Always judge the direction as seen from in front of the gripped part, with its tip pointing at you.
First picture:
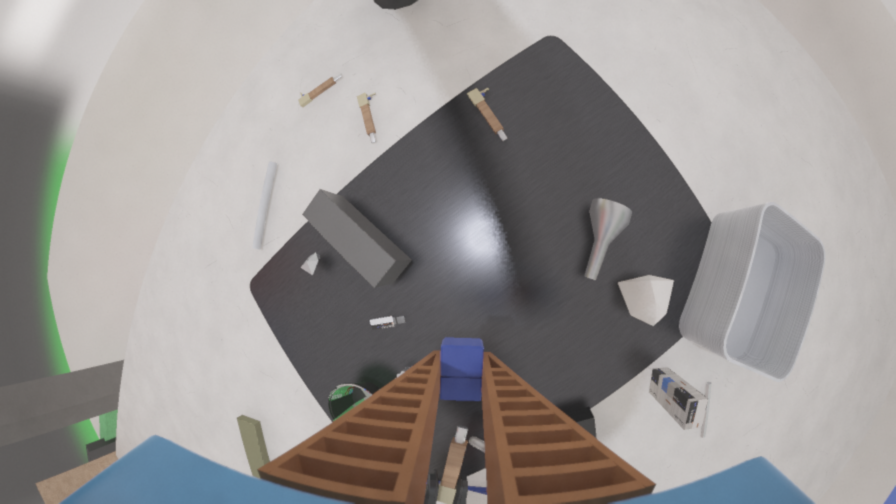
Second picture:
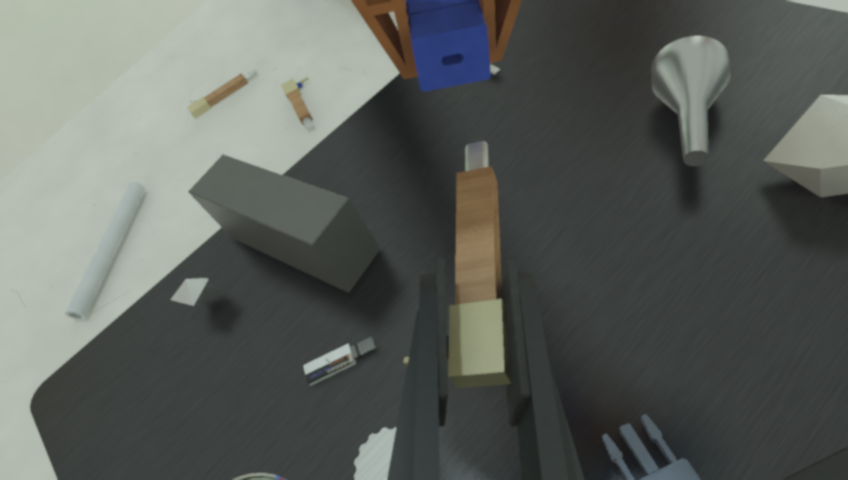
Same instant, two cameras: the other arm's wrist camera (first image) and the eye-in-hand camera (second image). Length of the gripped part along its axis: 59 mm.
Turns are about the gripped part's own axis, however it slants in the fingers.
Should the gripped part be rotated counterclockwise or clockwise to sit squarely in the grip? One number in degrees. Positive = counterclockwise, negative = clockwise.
19
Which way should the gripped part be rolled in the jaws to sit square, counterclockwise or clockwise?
counterclockwise
